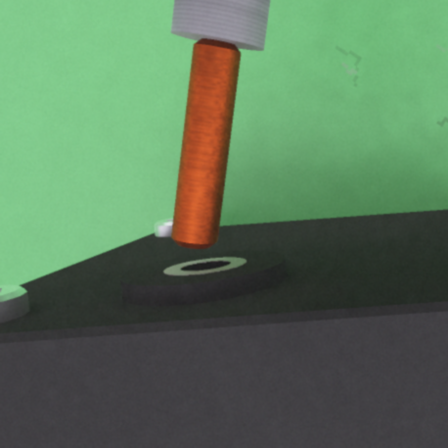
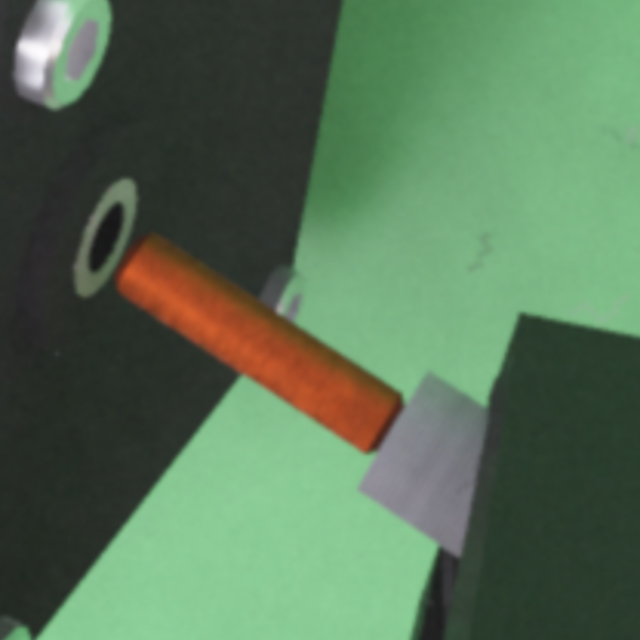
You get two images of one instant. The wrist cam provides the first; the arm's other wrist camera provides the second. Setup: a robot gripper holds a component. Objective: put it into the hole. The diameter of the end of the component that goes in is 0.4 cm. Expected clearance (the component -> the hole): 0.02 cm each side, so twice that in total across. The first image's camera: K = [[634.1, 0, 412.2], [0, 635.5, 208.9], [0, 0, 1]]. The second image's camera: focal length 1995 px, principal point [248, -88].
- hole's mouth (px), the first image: [205, 266]
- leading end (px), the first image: [193, 245]
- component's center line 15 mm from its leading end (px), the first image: [214, 76]
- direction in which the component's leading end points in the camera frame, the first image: [-0.16, 0.98, 0.12]
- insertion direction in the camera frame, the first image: [0.07, 0.99, 0.12]
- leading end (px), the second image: [128, 257]
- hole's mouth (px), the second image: [105, 237]
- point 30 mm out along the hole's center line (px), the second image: [587, 434]
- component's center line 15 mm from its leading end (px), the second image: [347, 400]
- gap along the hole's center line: 2 mm
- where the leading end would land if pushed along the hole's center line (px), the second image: [95, 243]
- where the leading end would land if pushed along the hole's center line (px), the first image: [196, 269]
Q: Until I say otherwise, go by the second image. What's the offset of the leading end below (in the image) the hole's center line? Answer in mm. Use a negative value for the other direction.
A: 1
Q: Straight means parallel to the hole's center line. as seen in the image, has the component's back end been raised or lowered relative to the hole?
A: it's been lowered.
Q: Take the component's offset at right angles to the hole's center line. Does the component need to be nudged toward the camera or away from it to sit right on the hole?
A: Away from it
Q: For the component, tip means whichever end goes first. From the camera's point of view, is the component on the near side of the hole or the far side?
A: The near side.
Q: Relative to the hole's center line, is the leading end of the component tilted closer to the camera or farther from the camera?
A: closer
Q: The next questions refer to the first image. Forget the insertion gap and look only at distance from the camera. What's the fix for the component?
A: Move it away from the camera.
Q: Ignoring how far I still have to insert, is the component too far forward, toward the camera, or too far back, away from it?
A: It's too far forward.
